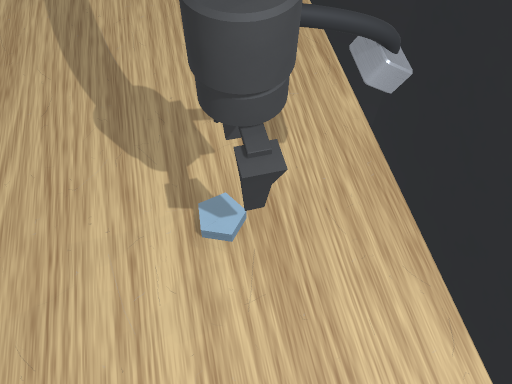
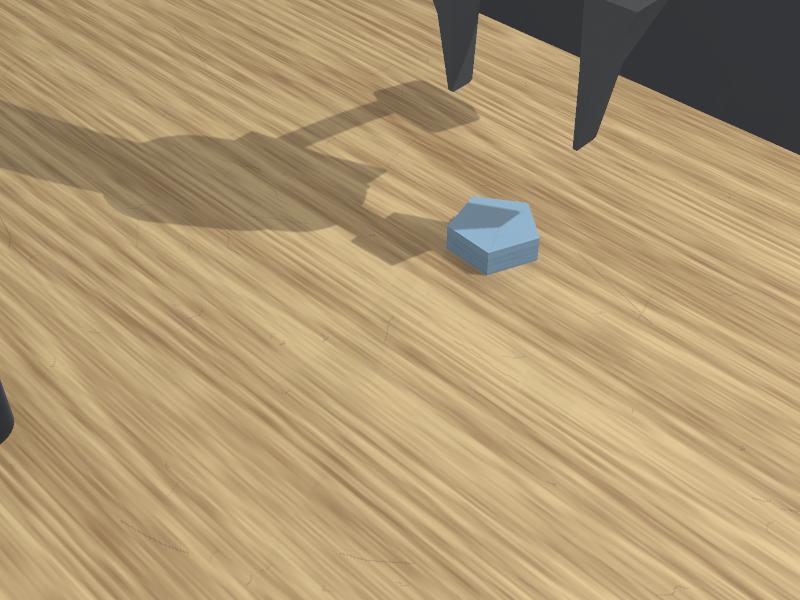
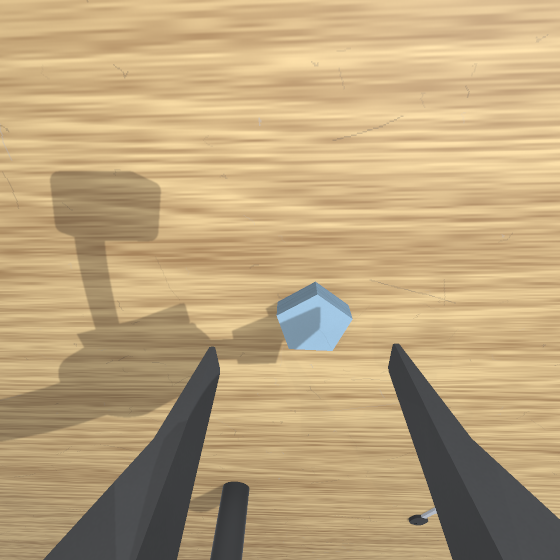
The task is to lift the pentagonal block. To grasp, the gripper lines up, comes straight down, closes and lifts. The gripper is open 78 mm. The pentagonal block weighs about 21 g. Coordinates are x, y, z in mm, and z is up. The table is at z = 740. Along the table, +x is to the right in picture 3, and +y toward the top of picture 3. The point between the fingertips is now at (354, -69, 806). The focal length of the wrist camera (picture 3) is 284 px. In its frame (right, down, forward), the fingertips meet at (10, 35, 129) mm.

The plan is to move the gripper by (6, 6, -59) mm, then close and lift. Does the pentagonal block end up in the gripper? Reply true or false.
false
